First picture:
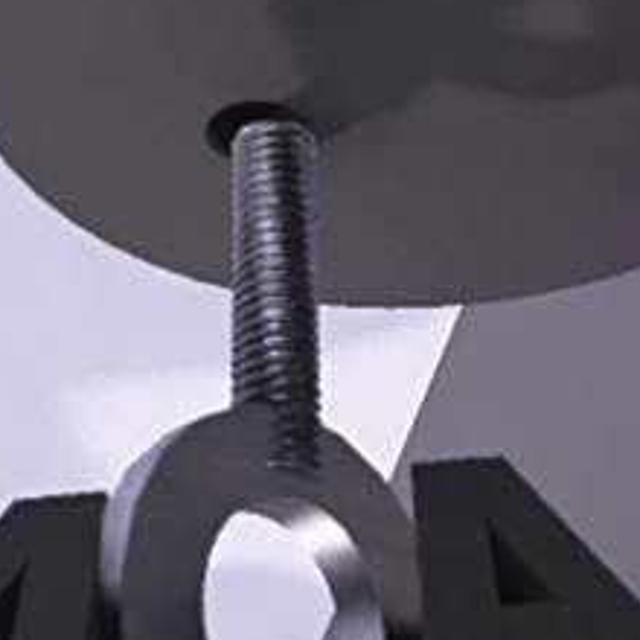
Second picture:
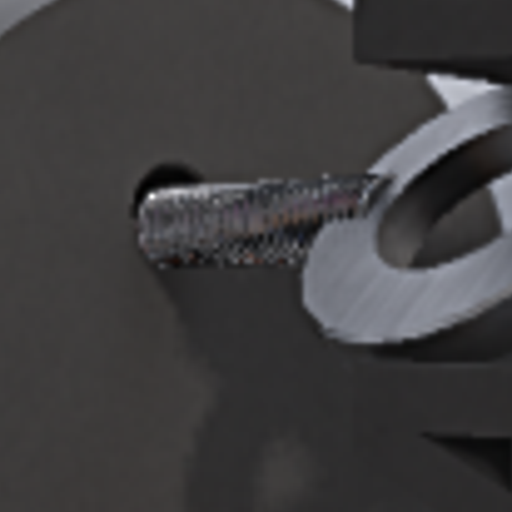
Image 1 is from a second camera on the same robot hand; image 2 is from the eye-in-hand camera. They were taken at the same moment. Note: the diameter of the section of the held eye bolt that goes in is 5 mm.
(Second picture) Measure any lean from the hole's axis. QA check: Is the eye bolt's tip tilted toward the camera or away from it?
The tip is tilted 3° away from the camera.

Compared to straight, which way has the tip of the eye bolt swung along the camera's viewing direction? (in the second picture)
Away from the camera

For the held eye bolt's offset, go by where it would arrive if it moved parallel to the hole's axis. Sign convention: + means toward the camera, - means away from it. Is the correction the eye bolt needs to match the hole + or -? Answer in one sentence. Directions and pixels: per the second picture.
The correction is -.

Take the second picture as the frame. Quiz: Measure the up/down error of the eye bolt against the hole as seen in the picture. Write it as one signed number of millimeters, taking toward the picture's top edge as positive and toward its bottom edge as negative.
-1 mm

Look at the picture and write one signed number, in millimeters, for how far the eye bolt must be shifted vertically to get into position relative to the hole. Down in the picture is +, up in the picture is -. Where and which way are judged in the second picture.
-1 mm

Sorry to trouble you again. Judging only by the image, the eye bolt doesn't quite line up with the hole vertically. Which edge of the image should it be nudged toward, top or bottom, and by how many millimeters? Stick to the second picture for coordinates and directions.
Top, 1 mm
